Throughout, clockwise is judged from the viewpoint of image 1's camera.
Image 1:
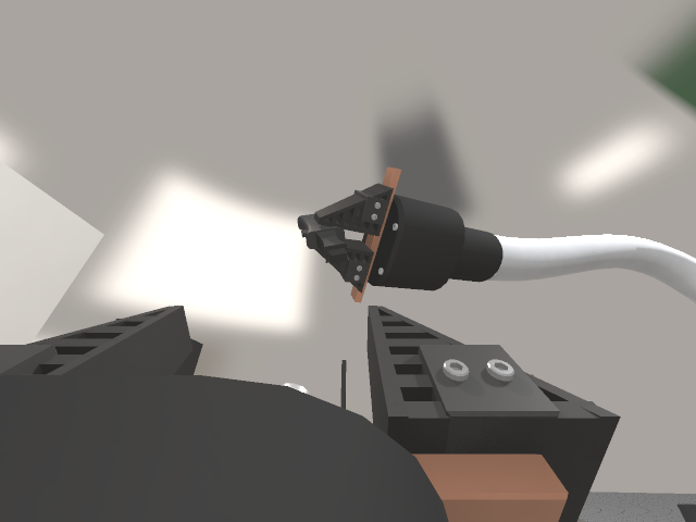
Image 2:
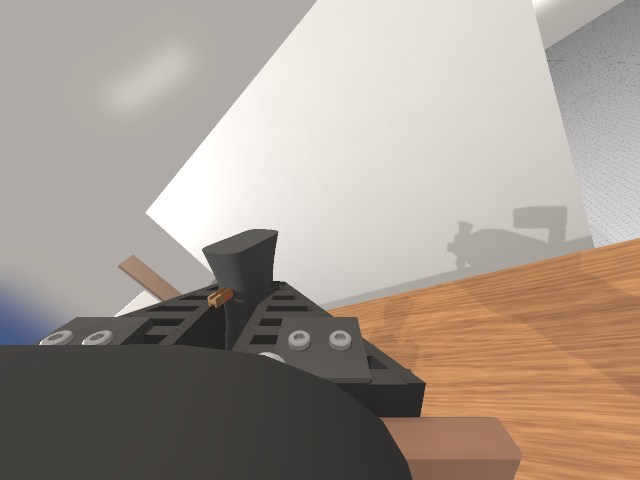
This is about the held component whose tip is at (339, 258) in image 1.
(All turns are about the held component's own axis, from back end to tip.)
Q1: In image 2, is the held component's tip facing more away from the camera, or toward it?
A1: away
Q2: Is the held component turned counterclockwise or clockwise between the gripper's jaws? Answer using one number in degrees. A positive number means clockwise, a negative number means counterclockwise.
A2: -18.0
